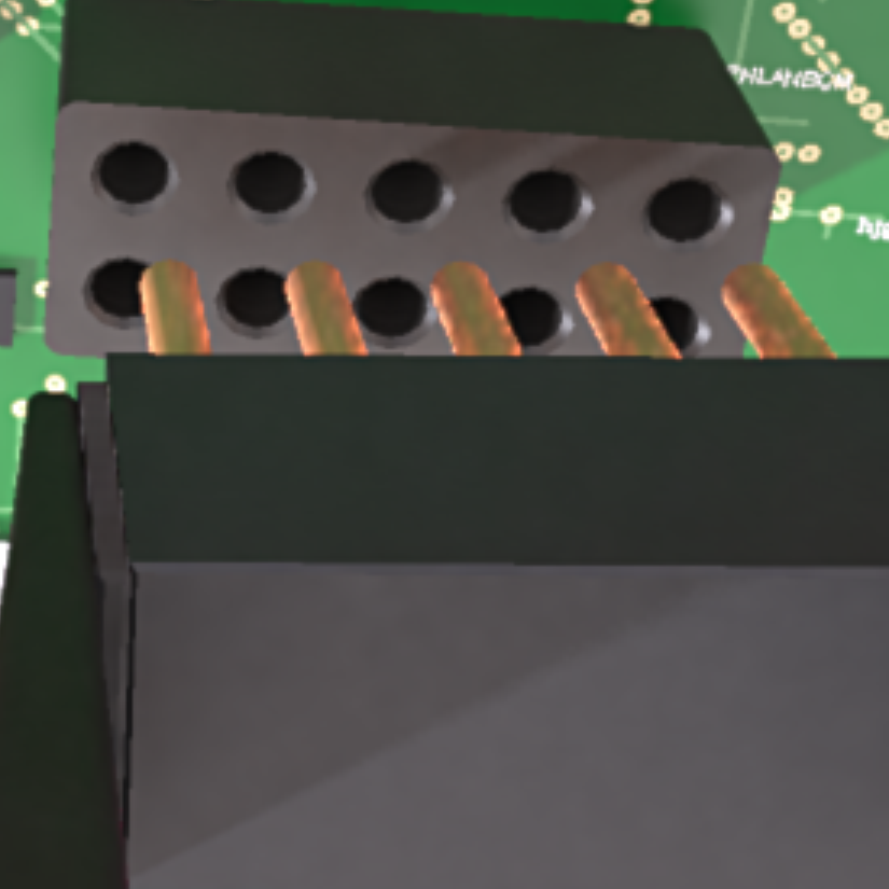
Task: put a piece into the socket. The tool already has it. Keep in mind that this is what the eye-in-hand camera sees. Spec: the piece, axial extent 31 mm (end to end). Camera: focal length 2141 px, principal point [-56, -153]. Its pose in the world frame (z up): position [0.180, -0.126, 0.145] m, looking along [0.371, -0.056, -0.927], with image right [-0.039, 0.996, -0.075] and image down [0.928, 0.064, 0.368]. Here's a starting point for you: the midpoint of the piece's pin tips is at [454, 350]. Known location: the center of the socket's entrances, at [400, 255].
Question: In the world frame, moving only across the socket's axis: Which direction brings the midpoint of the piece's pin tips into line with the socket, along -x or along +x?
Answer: -x
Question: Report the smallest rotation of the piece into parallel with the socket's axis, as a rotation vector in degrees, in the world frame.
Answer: [3, 4, 0]
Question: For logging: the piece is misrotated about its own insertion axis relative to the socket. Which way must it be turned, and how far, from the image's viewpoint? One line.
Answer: clockwise 2 degrees
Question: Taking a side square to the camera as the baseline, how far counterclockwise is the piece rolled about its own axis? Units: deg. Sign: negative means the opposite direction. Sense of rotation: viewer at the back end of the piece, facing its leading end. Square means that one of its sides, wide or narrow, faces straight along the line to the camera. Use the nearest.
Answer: -23
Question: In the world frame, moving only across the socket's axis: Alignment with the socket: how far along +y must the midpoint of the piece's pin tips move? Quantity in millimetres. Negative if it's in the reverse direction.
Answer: -2.1
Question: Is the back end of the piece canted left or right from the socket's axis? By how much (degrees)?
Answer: 5° right
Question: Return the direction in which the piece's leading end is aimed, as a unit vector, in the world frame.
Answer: [0.07, -0.06, -1.00]
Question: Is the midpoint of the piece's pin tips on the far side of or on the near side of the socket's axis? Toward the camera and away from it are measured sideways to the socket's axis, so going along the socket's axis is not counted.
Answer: Far side
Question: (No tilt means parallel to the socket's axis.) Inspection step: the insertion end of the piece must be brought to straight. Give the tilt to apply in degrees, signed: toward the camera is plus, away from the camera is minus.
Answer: 3°
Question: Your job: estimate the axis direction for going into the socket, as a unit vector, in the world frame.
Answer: [0.00, 0.00, -1.00]
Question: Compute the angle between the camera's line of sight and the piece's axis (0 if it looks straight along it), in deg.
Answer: 33
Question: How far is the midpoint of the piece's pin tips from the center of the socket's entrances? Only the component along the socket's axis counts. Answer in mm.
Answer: 8.0 mm
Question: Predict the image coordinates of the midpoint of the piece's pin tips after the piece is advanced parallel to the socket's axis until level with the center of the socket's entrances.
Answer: [434, 271]
